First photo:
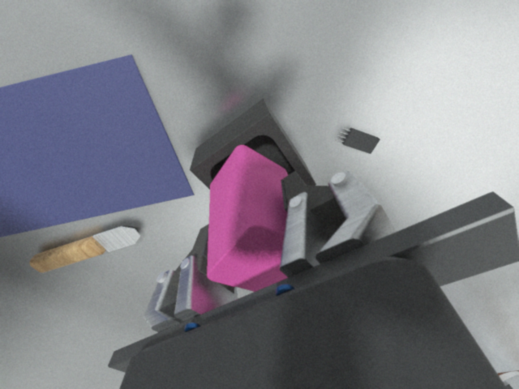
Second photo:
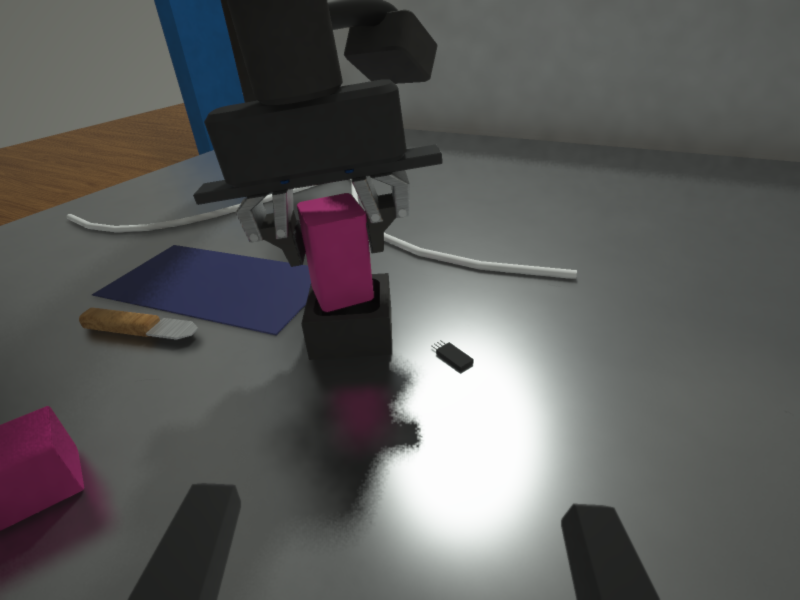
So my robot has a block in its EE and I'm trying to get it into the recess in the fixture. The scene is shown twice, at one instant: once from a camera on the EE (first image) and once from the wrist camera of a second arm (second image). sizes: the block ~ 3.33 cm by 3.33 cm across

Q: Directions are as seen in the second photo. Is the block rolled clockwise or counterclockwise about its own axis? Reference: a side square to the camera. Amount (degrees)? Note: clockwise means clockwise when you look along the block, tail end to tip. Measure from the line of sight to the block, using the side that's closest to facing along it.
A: 12° counterclockwise
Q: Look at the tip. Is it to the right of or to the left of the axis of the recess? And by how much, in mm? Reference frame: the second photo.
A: 3.2 mm left
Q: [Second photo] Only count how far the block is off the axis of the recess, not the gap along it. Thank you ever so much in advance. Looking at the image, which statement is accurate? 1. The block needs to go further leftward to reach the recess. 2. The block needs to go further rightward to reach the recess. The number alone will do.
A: 2
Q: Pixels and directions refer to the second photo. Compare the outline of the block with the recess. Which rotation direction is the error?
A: Counterclockwise
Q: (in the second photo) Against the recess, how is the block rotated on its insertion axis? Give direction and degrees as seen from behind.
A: Anticlockwise 20°
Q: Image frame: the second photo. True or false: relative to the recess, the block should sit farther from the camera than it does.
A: False
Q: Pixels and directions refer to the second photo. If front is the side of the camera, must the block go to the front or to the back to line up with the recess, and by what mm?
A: To the front, 3.2 mm.
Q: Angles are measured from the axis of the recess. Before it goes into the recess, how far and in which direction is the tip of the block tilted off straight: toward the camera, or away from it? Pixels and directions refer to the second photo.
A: 4° away from the camera
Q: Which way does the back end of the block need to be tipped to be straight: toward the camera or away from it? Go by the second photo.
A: The back end needs to be tipped away from the camera.
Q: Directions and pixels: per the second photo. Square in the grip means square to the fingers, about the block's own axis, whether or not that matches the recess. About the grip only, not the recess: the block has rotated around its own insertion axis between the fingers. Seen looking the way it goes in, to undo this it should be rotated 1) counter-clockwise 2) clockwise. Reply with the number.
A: 2
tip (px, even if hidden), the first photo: (248, 179)
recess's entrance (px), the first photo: (256, 178)
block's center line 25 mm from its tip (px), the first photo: (253, 208)
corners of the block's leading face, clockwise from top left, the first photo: (239, 143), (287, 171), (255, 209), (208, 188)
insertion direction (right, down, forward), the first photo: [-0.09, -0.59, 0.80]
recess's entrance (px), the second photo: (348, 296)
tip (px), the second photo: (342, 291)
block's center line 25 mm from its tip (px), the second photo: (337, 258)
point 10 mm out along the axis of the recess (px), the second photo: (346, 282)
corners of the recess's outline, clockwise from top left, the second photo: (319, 281), (380, 277), (380, 312), (311, 316)
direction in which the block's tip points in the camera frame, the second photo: [0.04, 0.79, 0.61]
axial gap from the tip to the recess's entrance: 1.8 mm
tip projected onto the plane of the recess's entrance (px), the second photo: (342, 294)
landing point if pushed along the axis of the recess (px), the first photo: (248, 178)
